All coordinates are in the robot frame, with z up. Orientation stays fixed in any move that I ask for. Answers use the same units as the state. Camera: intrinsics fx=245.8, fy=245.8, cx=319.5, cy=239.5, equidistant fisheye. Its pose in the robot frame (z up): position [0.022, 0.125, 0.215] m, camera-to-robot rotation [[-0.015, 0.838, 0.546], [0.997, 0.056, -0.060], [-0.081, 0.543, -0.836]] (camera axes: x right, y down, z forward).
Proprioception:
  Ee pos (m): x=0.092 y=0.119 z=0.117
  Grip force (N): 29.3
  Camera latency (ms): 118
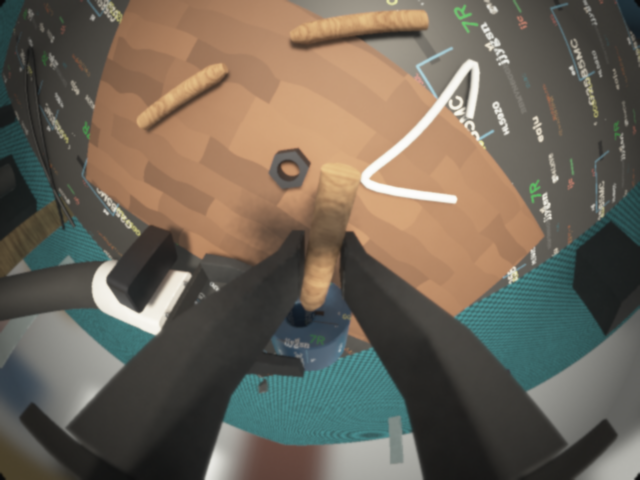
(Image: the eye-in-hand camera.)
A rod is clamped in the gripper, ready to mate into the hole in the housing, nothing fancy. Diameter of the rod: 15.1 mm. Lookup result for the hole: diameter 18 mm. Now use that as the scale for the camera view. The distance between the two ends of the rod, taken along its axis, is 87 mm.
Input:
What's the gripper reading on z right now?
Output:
0.117 m
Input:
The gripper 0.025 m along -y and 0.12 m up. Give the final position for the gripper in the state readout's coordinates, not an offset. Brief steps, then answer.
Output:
Now at x=0.092 y=0.119 z=0.117
Move by x=0.000 y=-0.025 z=0.120
x: 0.092 + 0.000 = 0.092
y: 0.119 - 0.025 = 0.094
z: 0.117 + 0.120 = 0.237
Final answer: x=0.092 y=0.094 z=0.237
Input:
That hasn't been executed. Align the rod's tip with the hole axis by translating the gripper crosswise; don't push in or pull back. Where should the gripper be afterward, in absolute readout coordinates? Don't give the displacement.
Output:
x=0.092 y=0.113 z=0.120
